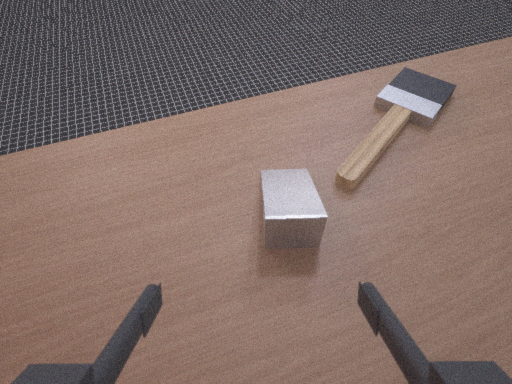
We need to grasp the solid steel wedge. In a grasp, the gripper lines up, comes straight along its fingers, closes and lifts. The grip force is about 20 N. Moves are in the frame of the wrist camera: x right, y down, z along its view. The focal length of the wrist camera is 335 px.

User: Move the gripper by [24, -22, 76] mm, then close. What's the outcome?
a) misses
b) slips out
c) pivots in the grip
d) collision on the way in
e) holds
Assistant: a
